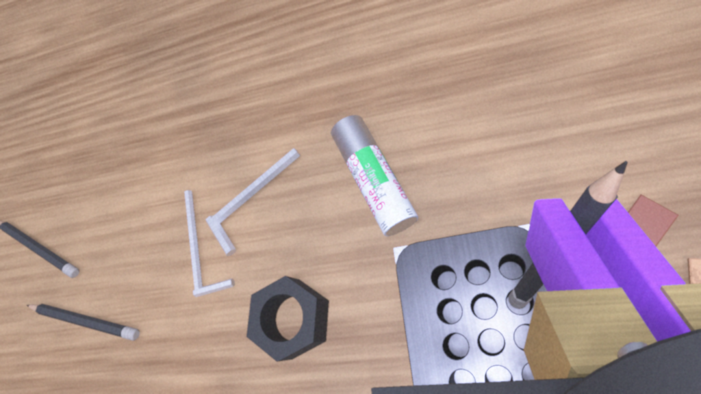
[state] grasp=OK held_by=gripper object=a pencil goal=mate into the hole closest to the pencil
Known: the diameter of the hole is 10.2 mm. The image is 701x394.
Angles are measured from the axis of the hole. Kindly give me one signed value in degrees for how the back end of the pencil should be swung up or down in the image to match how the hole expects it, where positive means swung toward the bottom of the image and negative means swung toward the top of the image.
+14.9°

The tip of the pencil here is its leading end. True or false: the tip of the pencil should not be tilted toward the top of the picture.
False

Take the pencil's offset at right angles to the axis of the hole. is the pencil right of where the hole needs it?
no

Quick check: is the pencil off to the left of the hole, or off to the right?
It's off to the left.

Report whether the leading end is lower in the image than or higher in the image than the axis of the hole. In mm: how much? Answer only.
0 mm

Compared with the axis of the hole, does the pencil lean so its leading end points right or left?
Left

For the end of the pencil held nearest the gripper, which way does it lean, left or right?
right
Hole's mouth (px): (519, 301)
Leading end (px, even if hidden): (517, 300)
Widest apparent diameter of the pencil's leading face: 14 px
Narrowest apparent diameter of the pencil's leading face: 12 px
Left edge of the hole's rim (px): (506, 301)
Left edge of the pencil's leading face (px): (510, 300)
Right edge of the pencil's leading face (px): (523, 301)
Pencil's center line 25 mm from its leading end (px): (535, 277)
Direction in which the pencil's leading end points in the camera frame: [0.05, 0.51, 0.86]
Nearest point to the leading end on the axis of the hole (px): (520, 300)
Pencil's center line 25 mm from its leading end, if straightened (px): (519, 296)
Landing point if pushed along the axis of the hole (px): (516, 301)
